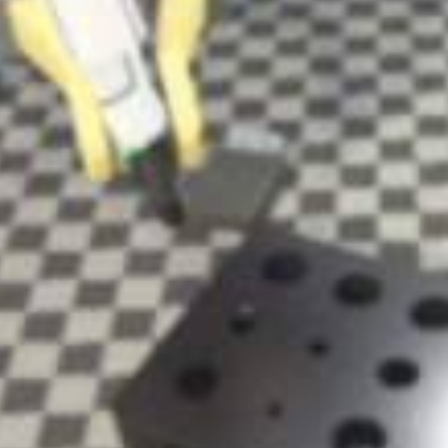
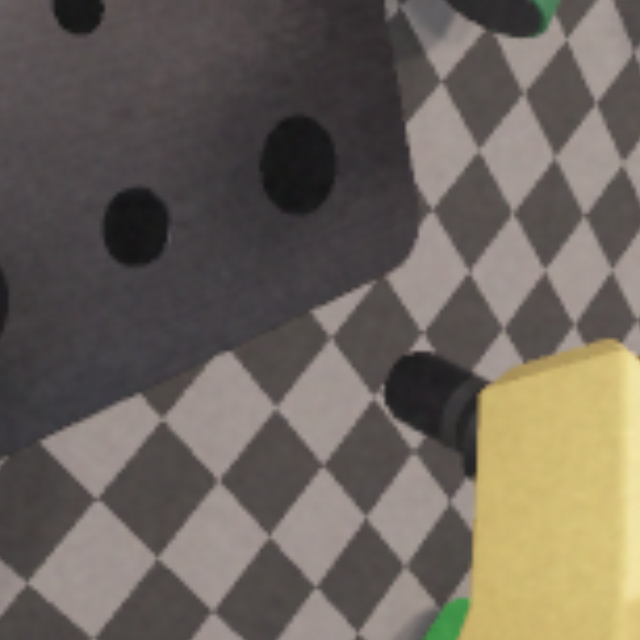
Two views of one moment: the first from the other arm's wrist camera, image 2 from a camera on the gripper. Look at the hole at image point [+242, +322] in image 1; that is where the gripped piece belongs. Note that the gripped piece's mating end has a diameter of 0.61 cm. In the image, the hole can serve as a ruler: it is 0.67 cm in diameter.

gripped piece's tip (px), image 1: (175, 221)
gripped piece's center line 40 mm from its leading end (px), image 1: (104, 43)
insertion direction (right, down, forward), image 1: [0.02, 0.71, 0.70]
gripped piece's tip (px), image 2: (406, 382)
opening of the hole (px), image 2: (138, 228)
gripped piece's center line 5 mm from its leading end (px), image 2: (452, 405)
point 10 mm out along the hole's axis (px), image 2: (212, 242)
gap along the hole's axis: 28 mm
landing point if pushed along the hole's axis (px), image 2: (189, 327)
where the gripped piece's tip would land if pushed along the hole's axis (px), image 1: (196, 316)

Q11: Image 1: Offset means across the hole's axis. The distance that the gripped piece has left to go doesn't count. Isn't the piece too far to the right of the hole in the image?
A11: No

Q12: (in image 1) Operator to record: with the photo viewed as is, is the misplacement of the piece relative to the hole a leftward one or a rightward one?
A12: Leftward

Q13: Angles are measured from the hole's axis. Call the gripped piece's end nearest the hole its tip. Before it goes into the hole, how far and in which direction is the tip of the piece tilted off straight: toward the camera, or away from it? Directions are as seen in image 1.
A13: 8° toward the camera

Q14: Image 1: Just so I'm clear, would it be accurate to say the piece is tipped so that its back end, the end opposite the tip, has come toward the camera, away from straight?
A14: No

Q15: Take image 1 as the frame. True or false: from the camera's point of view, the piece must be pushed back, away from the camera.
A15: False

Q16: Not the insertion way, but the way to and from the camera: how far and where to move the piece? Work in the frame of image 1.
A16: 5 mm closer to the camera

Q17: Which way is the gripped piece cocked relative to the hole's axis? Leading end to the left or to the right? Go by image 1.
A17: right

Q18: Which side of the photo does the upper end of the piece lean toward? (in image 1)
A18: The left.
